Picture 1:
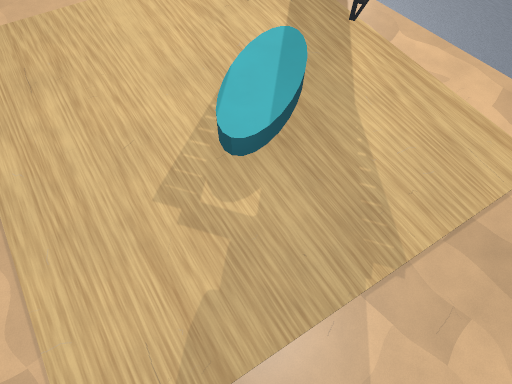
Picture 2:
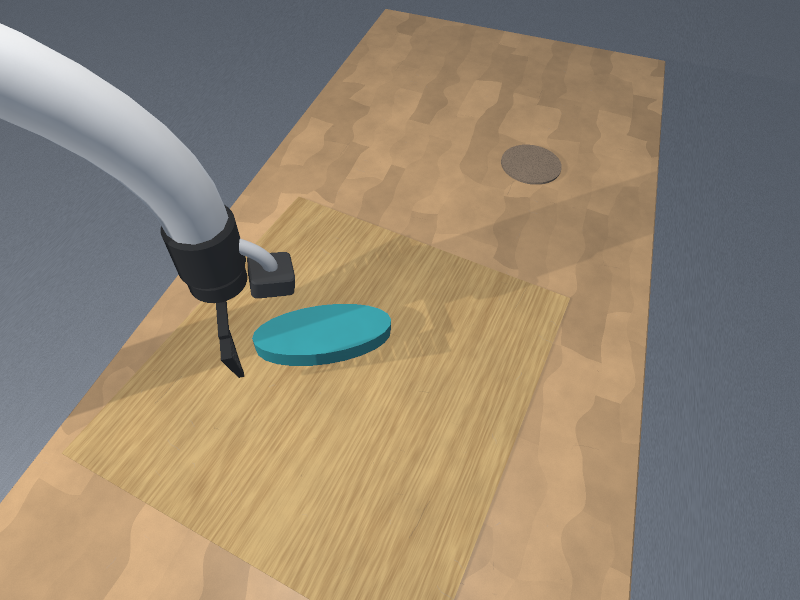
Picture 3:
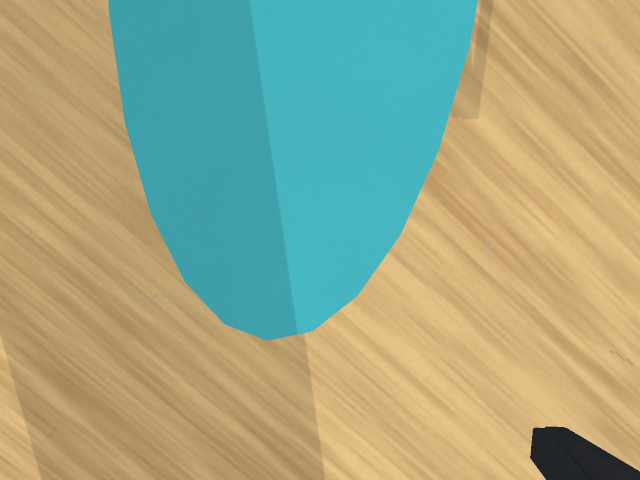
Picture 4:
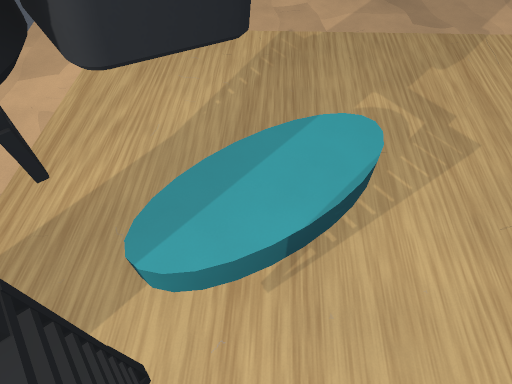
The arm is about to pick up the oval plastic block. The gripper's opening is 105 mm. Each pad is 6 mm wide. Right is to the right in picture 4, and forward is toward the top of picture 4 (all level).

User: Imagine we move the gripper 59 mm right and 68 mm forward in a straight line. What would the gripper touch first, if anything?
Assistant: Nothing
